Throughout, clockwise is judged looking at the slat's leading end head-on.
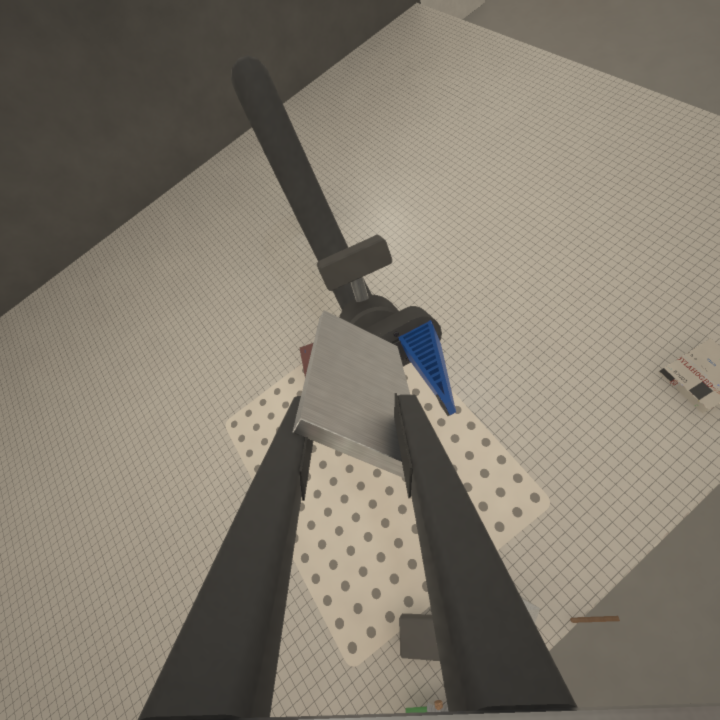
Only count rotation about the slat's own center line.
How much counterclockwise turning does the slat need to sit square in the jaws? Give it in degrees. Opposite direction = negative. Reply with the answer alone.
-29
